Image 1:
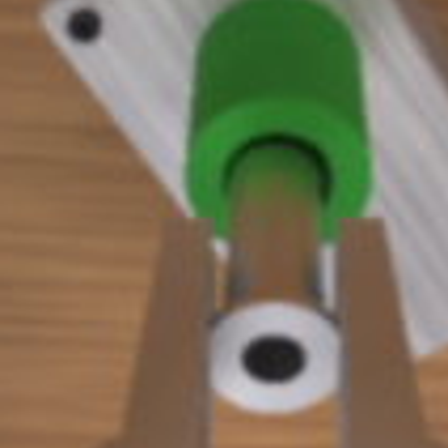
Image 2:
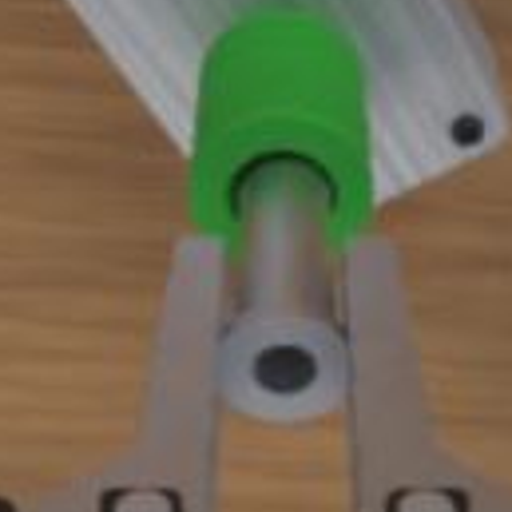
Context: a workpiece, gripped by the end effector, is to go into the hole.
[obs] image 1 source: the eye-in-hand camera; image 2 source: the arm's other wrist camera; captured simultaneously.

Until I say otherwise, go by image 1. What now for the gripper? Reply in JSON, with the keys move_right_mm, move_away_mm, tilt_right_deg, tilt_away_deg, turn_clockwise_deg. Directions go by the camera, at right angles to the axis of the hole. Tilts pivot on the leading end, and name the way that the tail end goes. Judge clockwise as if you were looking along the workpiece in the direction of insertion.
{"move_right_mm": 0.4, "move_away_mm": -0.1, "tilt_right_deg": 0, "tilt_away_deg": 0, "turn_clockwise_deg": 0}
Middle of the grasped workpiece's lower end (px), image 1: (274, 183)
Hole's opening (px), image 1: (278, 181)
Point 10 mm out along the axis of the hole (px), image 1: (278, 231)
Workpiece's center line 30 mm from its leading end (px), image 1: (274, 352)
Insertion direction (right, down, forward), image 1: [0.00, -0.61, 0.79]
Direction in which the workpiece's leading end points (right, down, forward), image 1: [0.00, -0.61, 0.79]
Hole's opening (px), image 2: (281, 198)
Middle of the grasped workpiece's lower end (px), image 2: (284, 197)
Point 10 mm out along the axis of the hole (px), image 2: (280, 247)
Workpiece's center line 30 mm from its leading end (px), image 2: (284, 362)
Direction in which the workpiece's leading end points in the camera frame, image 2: [0.00, -0.61, 0.79]
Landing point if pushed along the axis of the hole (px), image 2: (284, 197)
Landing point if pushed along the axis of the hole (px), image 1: (274, 182)
